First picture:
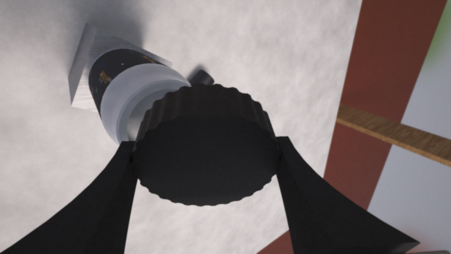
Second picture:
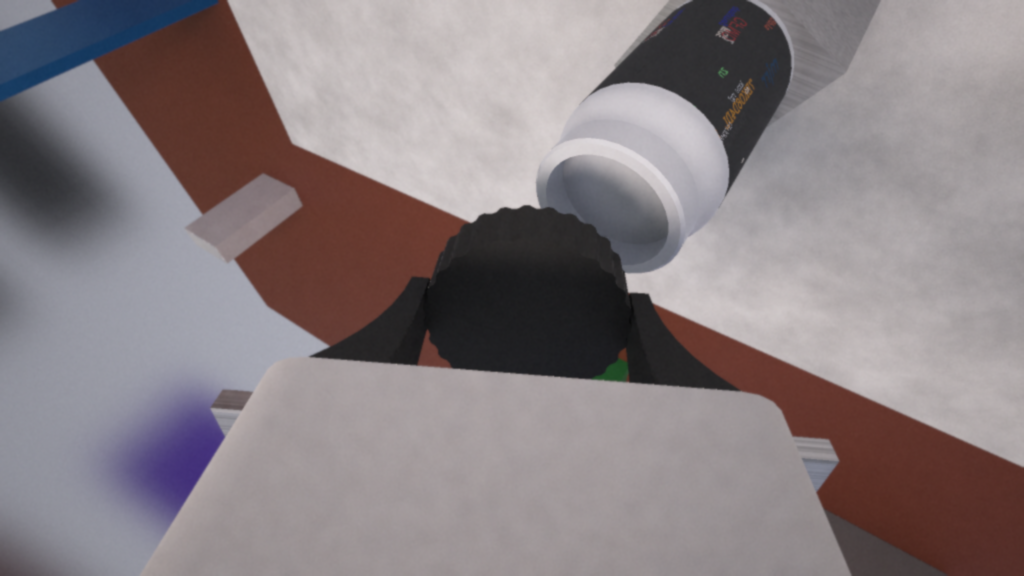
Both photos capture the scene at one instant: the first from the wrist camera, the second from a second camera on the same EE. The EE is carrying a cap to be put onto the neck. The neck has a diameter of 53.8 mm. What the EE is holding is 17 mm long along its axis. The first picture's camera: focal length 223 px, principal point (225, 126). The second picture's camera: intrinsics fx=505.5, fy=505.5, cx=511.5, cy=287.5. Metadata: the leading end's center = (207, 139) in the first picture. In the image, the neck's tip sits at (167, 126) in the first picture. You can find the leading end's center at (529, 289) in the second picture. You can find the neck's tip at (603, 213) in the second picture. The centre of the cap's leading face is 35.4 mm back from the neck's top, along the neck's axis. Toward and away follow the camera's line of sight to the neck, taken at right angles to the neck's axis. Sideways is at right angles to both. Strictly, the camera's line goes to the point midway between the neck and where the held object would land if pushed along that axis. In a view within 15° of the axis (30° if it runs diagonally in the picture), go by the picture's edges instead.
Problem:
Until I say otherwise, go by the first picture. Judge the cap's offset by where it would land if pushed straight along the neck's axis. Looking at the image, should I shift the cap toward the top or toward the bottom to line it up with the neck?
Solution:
Shift it toward the bottom of the image.

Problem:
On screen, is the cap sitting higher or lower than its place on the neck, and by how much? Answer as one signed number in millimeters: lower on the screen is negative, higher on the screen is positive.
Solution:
+9.2 mm

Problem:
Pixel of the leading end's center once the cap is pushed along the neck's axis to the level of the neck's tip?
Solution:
(177, 113)

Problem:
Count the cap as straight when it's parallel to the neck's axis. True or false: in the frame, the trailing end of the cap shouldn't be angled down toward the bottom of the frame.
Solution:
True

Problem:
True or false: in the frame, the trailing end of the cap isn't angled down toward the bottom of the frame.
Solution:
False

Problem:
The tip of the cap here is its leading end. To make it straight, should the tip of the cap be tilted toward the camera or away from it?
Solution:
The tip should be tilted 4° toward the camera.

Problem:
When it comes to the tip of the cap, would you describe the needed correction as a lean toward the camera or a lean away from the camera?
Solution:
Toward

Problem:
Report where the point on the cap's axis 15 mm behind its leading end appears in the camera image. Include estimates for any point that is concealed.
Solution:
(208, 165)

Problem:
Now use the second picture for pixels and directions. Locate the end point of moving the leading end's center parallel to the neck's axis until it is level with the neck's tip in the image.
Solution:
(583, 221)

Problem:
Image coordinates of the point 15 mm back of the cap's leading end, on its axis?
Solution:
(526, 322)

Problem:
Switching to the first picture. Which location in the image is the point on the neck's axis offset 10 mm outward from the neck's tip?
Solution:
(174, 133)

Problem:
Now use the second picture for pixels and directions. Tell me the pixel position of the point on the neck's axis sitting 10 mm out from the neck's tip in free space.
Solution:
(589, 232)

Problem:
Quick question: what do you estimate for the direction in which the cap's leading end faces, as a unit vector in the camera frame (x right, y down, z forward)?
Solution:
[0.08, -0.61, 0.79]
